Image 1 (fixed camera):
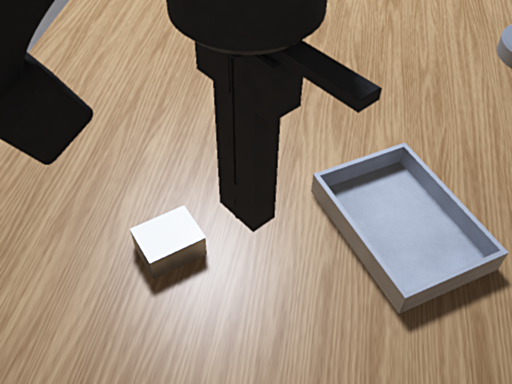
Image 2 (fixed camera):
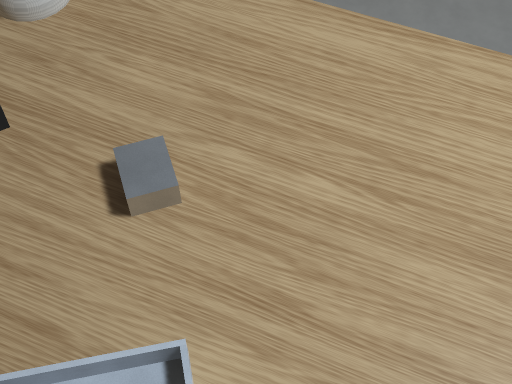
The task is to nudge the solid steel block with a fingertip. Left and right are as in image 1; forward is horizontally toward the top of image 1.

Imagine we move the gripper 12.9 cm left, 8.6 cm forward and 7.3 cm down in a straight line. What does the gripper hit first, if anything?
Nothing
